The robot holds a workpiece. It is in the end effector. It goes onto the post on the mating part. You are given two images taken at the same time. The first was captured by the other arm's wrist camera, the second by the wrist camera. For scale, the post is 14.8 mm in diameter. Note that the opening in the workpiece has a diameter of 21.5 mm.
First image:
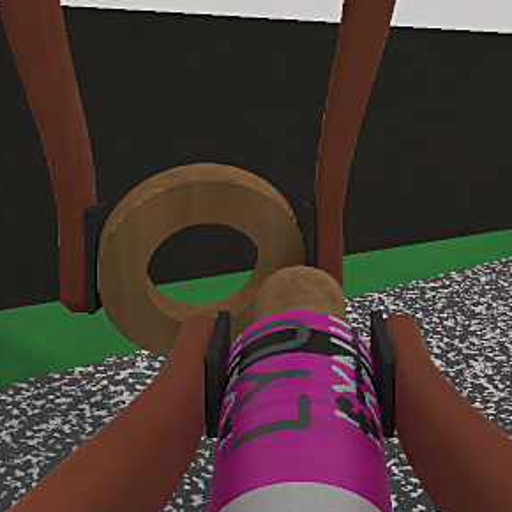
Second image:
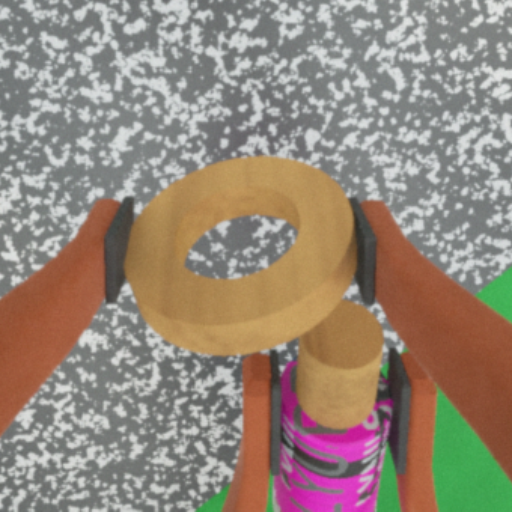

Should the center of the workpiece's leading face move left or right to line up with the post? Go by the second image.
right

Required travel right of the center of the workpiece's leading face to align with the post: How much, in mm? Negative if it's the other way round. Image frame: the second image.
17

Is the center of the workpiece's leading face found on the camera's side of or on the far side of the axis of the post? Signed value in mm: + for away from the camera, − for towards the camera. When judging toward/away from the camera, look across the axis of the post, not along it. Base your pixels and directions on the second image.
1

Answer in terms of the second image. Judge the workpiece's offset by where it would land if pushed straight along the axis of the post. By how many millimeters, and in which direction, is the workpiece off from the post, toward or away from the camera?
1 mm away from the camera

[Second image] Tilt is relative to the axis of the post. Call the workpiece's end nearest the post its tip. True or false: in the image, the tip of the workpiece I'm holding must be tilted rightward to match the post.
False
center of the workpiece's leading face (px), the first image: (205, 275)
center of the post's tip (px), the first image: (300, 304)
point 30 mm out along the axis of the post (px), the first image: (300, 217)
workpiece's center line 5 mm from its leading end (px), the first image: (203, 261)
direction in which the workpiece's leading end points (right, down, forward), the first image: [0.21, 0.39, -0.90]
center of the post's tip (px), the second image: (341, 332)
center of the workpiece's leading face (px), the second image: (244, 258)
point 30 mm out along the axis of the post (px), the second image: (356, 201)
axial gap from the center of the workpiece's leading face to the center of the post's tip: 14 mm
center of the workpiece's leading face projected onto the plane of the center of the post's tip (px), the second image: (244, 316)
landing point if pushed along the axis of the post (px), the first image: (196, 322)
